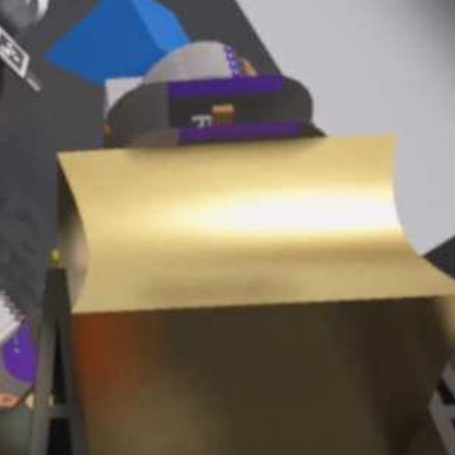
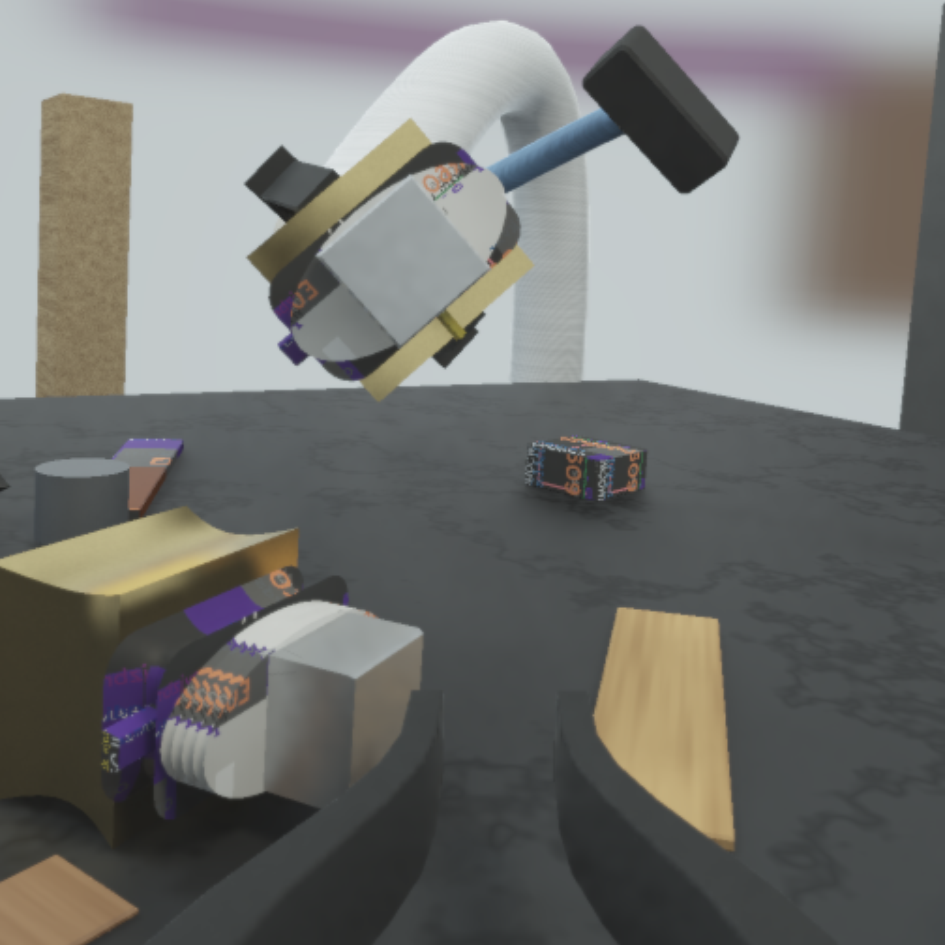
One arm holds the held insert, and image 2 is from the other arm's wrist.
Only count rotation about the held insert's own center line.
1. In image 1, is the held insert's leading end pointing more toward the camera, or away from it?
Away
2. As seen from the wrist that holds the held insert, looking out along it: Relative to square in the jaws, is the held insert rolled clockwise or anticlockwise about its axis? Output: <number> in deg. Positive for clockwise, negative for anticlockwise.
-6
